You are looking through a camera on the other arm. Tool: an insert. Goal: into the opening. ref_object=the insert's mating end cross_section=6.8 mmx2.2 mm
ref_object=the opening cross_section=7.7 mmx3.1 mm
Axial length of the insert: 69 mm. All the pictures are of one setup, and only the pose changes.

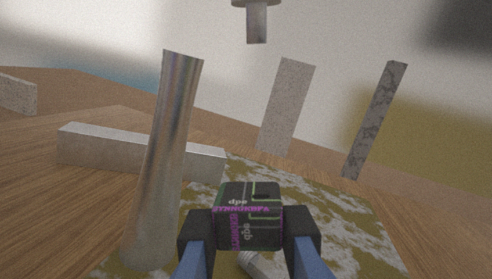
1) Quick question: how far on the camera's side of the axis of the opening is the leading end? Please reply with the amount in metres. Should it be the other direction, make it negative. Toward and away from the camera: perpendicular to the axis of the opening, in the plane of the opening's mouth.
-0.0040

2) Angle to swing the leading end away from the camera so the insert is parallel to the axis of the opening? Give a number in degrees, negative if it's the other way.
1.3

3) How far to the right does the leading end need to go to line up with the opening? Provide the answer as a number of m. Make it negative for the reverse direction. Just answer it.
-0.0005
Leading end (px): [256, 43]
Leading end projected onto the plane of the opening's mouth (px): [260, 190]

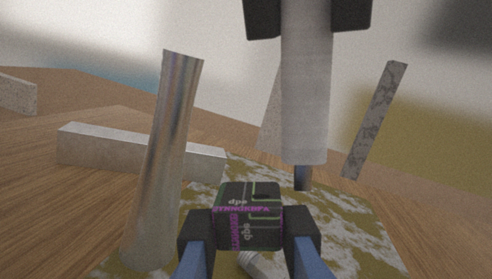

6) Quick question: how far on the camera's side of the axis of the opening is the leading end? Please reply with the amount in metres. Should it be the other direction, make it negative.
-0.0024

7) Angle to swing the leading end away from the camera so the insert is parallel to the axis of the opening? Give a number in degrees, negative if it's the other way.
0.0

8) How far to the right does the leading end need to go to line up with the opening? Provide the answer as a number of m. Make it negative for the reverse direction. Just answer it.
-0.0160
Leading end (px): [302, 190]
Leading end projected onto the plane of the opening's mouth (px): [302, 193]

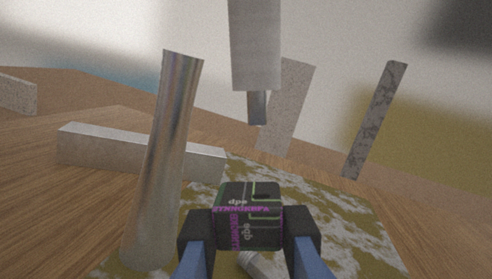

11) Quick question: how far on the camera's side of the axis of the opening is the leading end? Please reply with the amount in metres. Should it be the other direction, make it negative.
0.0000

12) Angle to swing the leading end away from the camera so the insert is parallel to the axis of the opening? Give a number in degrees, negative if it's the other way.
0.0

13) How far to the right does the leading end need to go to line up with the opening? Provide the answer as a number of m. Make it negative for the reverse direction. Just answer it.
0.0000
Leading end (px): [257, 124]
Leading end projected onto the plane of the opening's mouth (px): [259, 195]

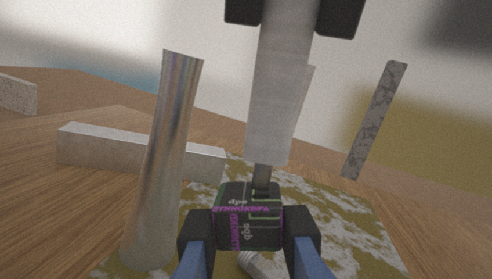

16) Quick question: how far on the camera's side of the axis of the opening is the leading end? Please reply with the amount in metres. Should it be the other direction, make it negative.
0.0013

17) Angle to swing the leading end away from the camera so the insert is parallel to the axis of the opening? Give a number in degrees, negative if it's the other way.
-1.8

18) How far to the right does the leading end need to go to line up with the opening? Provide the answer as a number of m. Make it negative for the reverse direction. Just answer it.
0.0000
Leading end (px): [259, 189]
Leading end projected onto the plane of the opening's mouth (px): [259, 197]

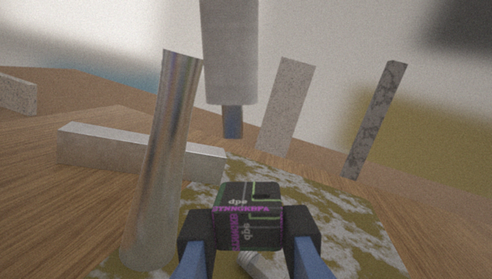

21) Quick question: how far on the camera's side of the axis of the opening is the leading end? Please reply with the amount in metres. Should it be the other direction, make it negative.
0.0050

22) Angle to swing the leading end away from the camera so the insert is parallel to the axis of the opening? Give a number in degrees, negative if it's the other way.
-4.9

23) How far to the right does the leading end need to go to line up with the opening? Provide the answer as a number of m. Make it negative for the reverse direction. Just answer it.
0.0084
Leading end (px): [233, 137]
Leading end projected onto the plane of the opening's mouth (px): [237, 204]

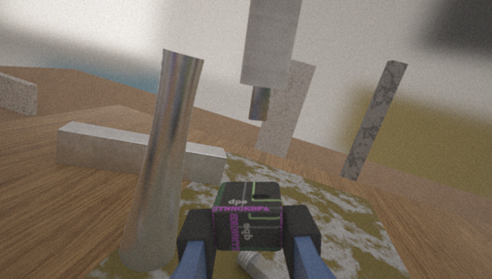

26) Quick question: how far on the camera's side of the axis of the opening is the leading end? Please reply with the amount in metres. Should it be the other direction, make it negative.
-0.0031

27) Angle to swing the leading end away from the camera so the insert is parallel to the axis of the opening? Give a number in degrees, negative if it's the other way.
-0.6

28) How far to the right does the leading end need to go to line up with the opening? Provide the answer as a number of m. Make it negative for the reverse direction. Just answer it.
0.0000
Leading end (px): [257, 120]
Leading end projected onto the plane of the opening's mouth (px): [259, 191]

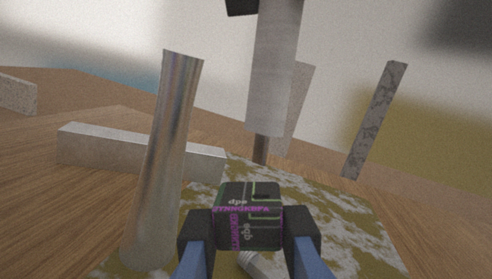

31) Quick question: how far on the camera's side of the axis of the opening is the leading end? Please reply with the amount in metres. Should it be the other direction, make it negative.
-0.0028

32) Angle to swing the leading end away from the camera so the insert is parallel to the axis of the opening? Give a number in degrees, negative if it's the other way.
5.3

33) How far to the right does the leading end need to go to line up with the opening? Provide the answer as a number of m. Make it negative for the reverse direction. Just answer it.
0.0001
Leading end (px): [258, 163]
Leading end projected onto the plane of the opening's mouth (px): [259, 192]
